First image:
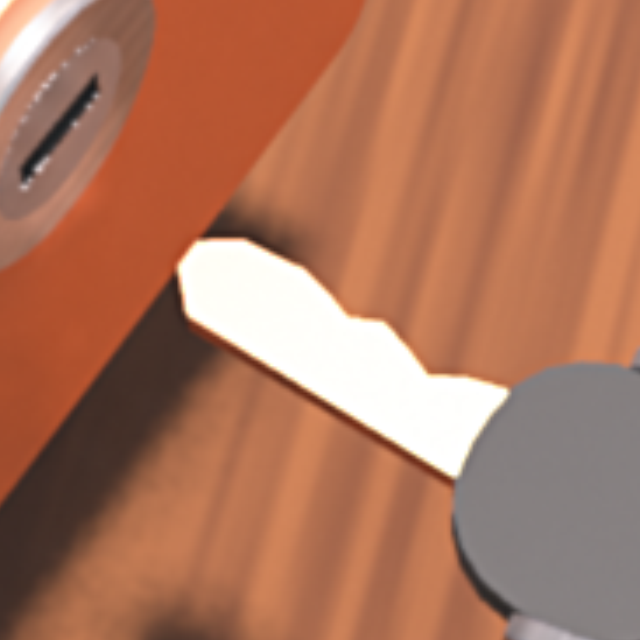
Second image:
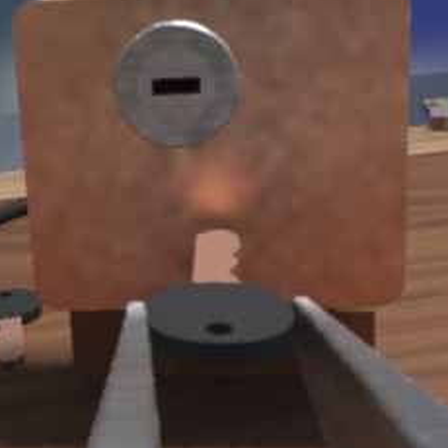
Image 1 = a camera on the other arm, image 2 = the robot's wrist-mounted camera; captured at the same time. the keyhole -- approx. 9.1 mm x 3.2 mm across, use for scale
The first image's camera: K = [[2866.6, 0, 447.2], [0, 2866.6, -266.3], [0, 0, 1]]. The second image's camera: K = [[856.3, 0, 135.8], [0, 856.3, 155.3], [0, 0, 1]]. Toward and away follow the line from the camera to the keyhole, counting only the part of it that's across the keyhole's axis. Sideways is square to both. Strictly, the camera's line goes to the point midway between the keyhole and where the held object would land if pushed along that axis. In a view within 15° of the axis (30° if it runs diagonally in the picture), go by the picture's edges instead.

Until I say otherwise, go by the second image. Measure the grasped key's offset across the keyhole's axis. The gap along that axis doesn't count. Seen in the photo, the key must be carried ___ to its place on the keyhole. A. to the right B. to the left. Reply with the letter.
B

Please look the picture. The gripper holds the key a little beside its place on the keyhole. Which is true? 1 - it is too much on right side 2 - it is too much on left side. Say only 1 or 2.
1

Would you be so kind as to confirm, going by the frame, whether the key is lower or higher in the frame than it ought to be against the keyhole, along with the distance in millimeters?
Lower, 27.9 mm

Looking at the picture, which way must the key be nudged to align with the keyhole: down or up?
Up
